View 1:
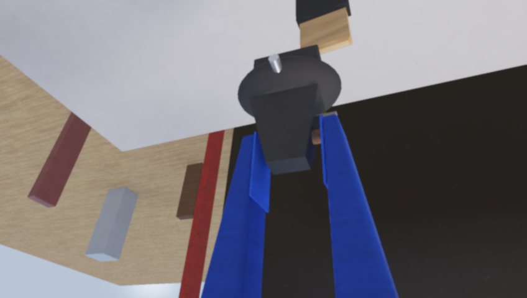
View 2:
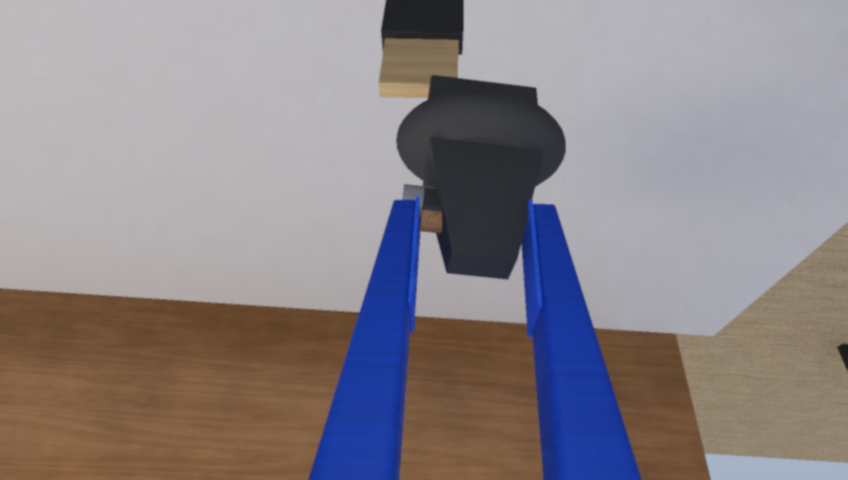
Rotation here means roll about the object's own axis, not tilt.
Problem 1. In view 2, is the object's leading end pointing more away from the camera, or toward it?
Away

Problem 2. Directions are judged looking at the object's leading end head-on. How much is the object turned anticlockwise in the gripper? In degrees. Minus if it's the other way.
6.5

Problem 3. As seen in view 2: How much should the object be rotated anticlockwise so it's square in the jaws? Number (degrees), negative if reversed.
6.5
